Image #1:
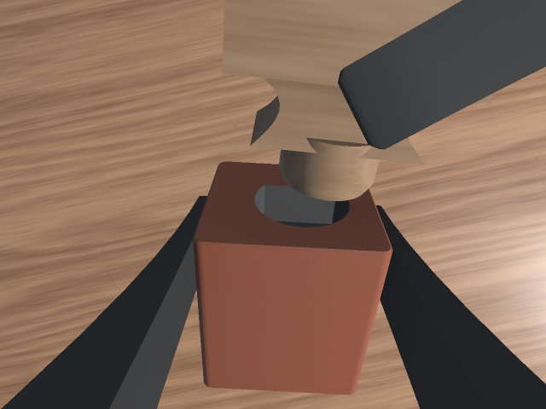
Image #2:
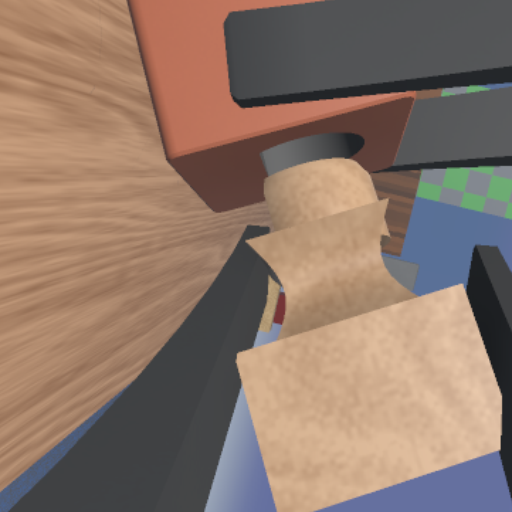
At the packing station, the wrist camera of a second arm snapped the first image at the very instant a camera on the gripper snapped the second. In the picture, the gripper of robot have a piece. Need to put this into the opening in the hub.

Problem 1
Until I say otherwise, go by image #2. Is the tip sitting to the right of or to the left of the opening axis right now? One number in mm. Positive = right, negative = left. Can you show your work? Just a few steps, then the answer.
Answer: Tip at (302, 184), opening at (302, 159)
Gap along the axis ≈ 6.9 mm
Pushed straight in, it lands at (294, 152)
Its miss has a component of 6.1 px left
Scale that way ≈ 4.77 px/mm
Offset = 6.1 / 4.77 = 1.3 mm
Answer: -1.3

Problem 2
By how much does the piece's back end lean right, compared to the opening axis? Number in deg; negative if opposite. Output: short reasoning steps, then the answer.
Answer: Tip at (302, 184)
50 mm back along its center line: (377, 426)
If it were straight, that would be at (370, 427)
The difference has a component of 7.1 px right
At about 5.24 px/mm, that's 7.1 / 5.24 = 1.4 mm
Its back end leans asin(1.4 / 50) = 2° that way, so its tip points left
Answer: 2

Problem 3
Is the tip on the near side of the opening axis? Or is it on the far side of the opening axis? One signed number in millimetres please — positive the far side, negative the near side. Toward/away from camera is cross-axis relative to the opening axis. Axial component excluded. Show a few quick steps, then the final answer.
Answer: Image #2: tip at (302, 184), opening at (302, 159)
Image #1: tip at (324, 178), opening at (302, 200)
Let g be the gap along the axis, d the offset away from image #2's camera, and s the offset to the right in image #2
s ≈ -1.3 mm
In image #2 it looks 4.9 mm out along the axis: 0.96 g + 0.28 d = 4.9
In image #1 it looks 5.8 mm across the axis (right is positive): -0.99 d + 0.11 s = 5.8
Solving: g = 6.9 mm, d = -6.0 mm
Answer: -6.0

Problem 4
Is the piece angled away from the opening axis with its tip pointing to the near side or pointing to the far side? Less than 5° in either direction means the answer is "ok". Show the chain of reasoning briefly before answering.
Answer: If it were straight, the piece would be seen about 76° from end-on
It's seen about 73° from end-on
Its back end leans 76 - 73 = 3° to the near side, so its tip points to the far side
Answer: ok

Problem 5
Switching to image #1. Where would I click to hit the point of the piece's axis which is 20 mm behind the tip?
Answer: (337, 111)

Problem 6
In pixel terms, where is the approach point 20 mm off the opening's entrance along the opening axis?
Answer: (308, 136)

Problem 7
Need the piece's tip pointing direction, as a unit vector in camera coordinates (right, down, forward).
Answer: [-0.10, 0.84, 0.54]

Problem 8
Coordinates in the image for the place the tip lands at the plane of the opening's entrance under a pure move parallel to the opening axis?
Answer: (321, 198)

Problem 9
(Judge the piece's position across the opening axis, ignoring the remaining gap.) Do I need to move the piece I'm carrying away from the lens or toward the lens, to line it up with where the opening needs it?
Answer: I need to move it toward the lens.
